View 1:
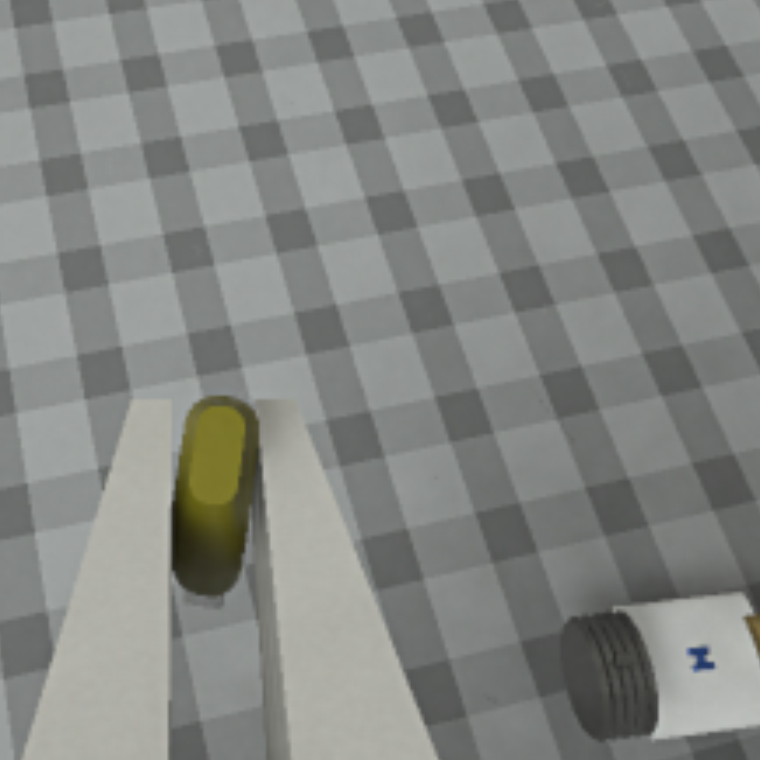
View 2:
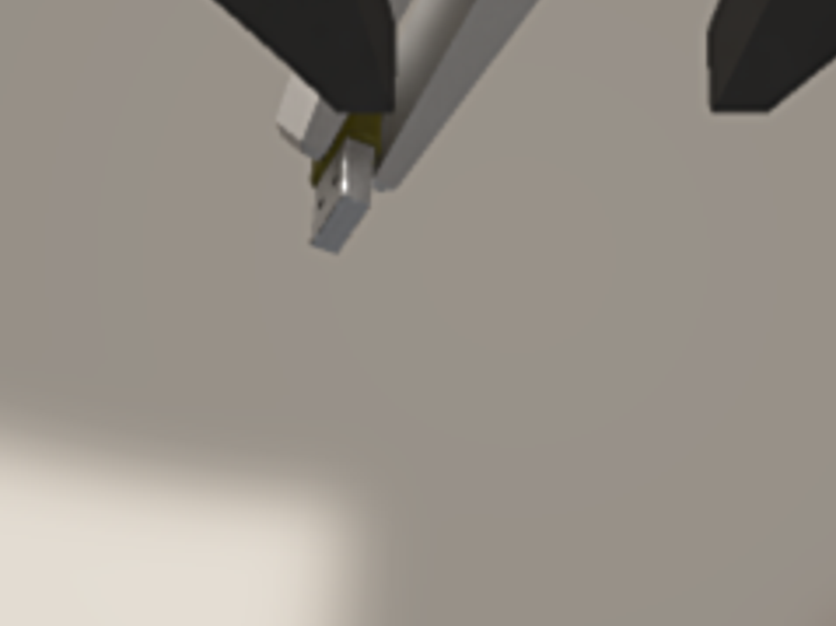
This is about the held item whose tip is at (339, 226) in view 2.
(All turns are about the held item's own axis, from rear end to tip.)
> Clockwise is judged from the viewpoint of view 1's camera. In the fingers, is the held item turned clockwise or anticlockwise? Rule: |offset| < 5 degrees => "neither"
Clockwise
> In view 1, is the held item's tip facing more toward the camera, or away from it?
Away
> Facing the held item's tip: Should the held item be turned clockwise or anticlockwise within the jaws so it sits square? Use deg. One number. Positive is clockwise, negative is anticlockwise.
+9.2
